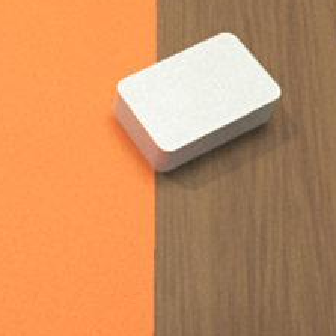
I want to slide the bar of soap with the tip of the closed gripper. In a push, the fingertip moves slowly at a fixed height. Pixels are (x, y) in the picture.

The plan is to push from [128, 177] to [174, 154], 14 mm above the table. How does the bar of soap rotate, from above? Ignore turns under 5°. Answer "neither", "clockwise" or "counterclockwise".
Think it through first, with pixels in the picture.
In the picture, it goes mostly right.
The center of mass is at [195, 101].
The push's line passes below the center of mass.
Pushing right, below the center of mass, turns it counterclockwise.
Answer: counterclockwise
